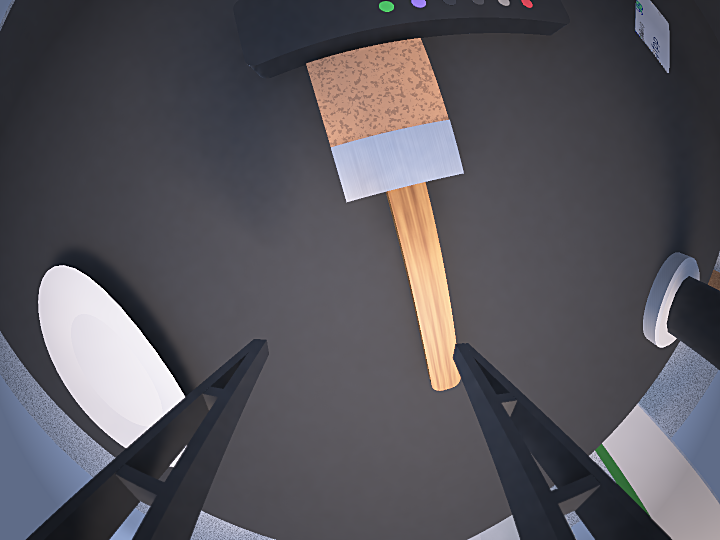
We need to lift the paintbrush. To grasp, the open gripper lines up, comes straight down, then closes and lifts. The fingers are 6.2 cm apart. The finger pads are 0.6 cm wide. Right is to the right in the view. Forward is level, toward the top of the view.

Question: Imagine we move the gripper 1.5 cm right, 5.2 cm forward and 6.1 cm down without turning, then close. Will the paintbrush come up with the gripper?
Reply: Yes

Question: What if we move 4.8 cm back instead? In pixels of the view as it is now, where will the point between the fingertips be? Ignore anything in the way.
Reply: [360, 442]

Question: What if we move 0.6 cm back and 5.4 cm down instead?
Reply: [362, 301]
